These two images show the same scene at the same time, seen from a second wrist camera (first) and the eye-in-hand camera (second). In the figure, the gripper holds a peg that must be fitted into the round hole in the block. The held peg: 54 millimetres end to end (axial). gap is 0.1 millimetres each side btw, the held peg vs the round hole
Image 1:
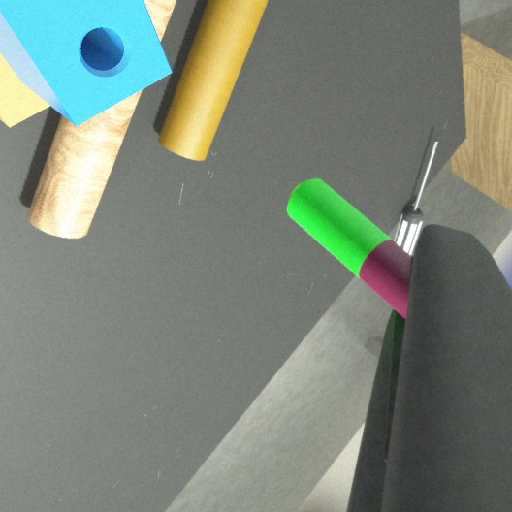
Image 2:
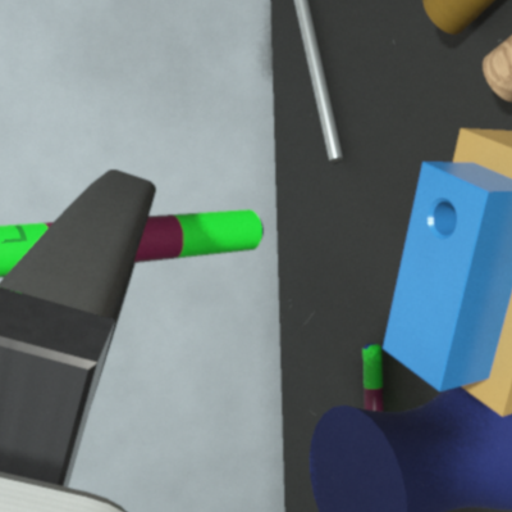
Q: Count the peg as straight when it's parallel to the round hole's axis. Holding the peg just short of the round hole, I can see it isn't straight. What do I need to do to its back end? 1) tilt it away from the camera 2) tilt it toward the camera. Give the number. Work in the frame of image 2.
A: 1
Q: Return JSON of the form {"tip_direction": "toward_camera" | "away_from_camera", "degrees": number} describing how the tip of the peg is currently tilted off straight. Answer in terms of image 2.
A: {"tip_direction": "away_from_camera", "degrees": 4.4}
